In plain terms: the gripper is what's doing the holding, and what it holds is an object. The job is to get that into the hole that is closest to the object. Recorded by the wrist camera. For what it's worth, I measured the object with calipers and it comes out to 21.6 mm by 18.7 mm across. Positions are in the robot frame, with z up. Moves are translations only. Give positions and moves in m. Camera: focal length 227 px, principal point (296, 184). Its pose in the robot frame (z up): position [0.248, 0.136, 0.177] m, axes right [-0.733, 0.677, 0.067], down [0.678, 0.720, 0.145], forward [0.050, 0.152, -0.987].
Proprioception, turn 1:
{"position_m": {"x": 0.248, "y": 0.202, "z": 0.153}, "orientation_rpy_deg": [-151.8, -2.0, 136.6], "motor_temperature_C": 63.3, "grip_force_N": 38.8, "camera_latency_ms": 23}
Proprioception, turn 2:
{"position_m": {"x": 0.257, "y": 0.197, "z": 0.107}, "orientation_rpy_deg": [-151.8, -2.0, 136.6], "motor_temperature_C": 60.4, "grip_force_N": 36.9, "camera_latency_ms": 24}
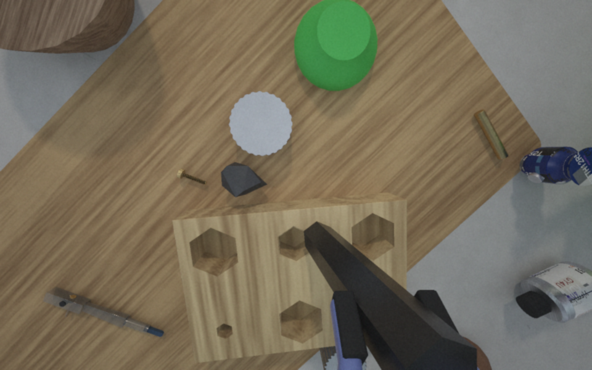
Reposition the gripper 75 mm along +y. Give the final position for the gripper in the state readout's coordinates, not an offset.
{"x": 0.257, "y": 0.272, "z": 0.107}
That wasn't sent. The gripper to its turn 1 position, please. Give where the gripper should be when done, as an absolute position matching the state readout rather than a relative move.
{"x": 0.248, "y": 0.202, "z": 0.153}
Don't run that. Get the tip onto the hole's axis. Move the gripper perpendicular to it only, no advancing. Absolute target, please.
{"x": 0.273, "y": 0.191, "z": 0.107}
